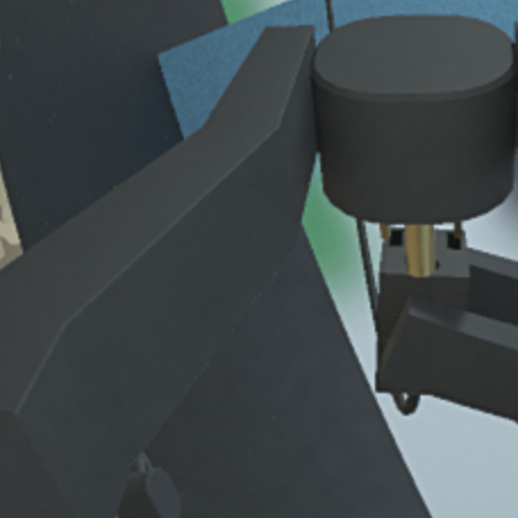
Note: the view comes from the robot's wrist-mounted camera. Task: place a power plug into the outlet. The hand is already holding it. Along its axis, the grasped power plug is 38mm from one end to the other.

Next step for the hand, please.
Tilt the power plug's rear end 4 deg right and 11 deg farther from the camera, pivoting on its leading end. Shift the power plug 1 mm right and 30 mm farther from the camera. Then slide it straight in.
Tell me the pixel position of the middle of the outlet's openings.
(424, 250)
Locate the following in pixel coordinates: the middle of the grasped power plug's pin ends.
(421, 247)
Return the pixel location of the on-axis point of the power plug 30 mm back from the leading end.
(415, 95)
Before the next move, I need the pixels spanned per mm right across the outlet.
4.7
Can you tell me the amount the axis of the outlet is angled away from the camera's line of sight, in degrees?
61 deg
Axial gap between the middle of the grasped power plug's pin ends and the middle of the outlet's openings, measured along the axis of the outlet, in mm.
17 mm
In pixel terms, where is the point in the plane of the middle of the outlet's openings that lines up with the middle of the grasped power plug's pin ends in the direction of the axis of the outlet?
(416, 328)
